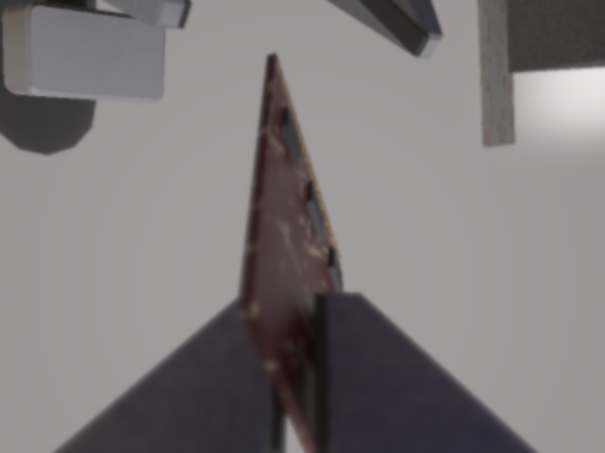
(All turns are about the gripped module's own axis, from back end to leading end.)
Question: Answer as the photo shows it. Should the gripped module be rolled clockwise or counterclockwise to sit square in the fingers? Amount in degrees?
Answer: clockwise, 16.3°
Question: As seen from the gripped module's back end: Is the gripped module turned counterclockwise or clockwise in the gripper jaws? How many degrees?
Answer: counterclockwise, 16.3°
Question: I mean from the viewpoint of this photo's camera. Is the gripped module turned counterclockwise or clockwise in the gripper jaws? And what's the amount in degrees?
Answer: counterclockwise, 16.3°
